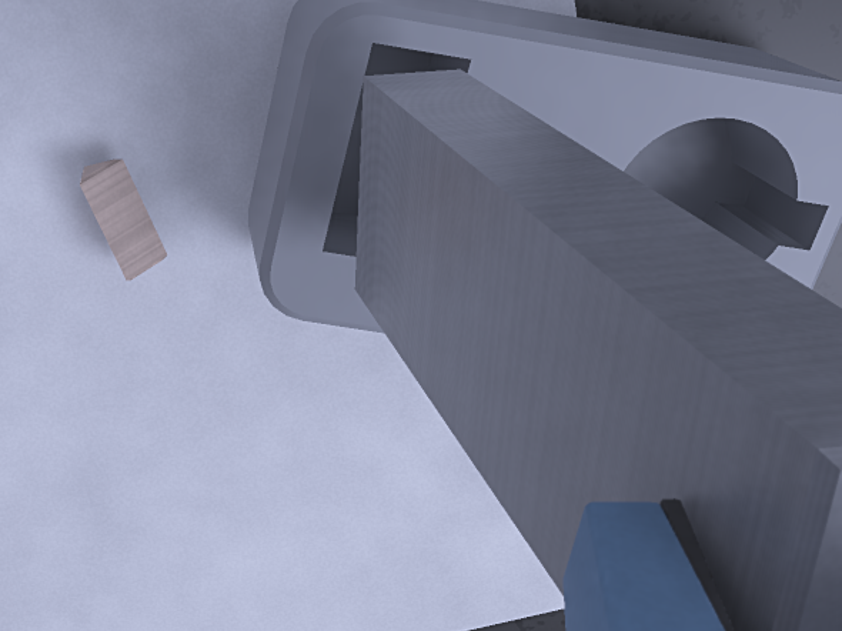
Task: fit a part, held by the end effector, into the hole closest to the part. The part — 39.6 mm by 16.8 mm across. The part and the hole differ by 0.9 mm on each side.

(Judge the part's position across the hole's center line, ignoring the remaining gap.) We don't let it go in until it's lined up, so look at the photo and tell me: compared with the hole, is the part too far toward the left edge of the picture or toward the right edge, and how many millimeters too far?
Toward the left edge, 1.2 mm

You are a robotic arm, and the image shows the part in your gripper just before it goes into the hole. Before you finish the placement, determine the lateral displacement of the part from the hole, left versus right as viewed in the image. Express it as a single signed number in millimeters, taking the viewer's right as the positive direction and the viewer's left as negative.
-1.2 mm

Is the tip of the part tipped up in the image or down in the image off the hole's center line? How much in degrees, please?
1 degree up

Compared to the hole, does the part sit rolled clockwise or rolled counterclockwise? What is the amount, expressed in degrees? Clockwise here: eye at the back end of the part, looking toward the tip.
12 degrees counterclockwise

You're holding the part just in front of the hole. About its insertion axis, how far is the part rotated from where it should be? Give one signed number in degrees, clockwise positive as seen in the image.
-12°

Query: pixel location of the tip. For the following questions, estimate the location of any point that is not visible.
(403, 181)

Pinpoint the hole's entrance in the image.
(394, 158)

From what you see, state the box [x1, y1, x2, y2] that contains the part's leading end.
[359, 75, 450, 280]

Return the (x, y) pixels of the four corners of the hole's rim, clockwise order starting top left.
(372, 42), (471, 59), (414, 266), (322, 251)

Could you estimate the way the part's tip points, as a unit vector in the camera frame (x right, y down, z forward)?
[-0.12, -0.40, 0.91]

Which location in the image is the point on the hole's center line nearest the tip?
(410, 182)

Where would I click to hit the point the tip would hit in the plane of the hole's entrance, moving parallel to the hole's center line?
(387, 158)
